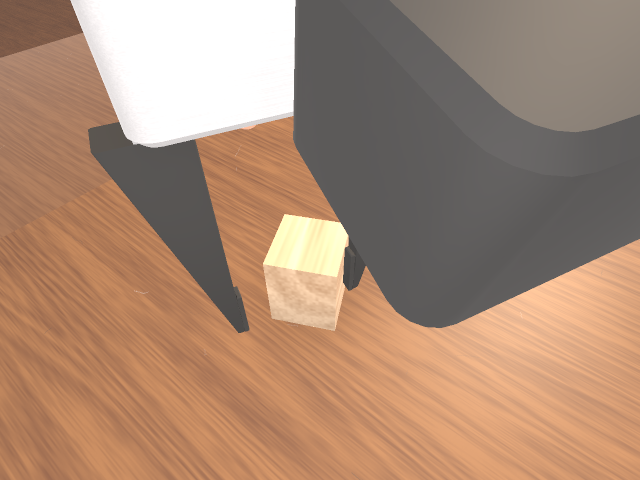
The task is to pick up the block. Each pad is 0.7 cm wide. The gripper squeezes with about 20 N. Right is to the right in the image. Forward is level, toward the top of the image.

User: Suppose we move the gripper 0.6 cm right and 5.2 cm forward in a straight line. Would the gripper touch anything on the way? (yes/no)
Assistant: yes
